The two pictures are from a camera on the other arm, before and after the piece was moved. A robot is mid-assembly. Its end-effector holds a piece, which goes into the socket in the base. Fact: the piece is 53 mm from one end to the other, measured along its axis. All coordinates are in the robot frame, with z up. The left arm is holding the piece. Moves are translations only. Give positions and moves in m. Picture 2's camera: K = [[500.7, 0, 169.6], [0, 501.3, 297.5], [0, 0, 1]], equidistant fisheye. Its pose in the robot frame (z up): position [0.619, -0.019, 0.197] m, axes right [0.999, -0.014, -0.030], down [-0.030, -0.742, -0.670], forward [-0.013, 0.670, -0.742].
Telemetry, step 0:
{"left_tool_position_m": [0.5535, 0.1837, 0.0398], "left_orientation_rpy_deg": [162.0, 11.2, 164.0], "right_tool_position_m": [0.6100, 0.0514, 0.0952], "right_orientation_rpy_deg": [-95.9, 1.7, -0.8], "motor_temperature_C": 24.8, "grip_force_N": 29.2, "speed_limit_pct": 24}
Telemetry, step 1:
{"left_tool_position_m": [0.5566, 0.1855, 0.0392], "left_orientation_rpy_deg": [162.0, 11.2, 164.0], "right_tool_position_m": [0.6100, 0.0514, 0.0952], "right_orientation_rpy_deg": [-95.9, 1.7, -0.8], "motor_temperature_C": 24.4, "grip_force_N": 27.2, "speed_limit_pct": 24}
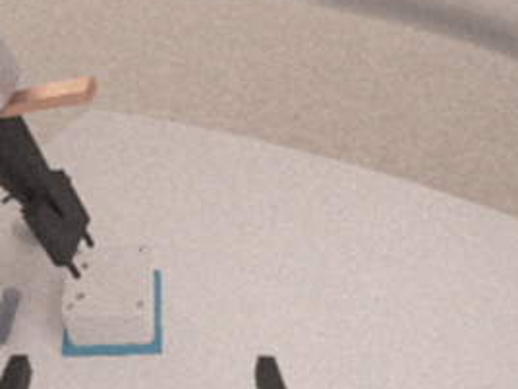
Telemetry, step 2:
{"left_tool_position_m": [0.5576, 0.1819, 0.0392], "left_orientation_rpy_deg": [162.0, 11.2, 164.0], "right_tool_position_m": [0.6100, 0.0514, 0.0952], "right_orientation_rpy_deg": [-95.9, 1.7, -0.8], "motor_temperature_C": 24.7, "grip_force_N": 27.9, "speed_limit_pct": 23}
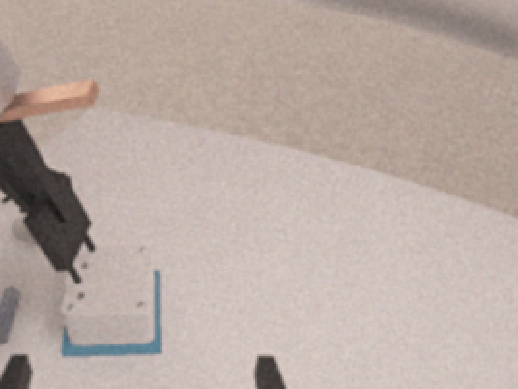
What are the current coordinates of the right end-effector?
[0.6100, 0.0514, 0.0952]
